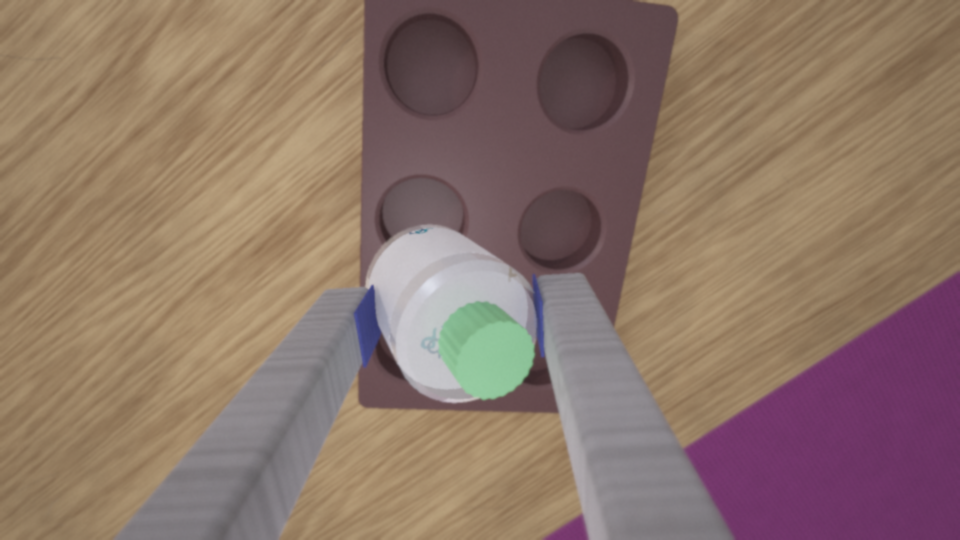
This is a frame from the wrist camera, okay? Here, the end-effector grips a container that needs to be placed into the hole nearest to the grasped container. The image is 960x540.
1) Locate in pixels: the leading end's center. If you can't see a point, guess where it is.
[424, 281]
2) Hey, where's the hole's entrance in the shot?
[422, 221]
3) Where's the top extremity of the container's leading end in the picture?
[422, 229]
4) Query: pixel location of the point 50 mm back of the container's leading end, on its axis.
[489, 352]
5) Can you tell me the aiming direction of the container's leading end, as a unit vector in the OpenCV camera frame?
[-0.39, -0.30, 0.87]
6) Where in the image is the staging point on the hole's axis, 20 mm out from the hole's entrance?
[421, 232]
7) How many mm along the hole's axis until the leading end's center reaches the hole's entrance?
Unclear from nearly end-on: about 59 to 82 mm. A side view would help.
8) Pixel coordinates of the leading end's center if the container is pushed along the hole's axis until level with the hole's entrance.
[427, 222]
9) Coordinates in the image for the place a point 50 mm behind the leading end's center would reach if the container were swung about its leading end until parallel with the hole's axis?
[420, 363]
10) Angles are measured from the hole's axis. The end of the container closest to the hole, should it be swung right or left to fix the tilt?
It should be swung right.
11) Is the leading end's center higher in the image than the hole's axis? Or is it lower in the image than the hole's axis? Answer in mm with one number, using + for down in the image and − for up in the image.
0
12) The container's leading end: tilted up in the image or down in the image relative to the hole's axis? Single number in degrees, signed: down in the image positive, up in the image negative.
0
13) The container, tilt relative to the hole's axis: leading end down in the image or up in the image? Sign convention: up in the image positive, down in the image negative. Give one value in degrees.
0
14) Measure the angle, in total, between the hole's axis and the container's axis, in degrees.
18°
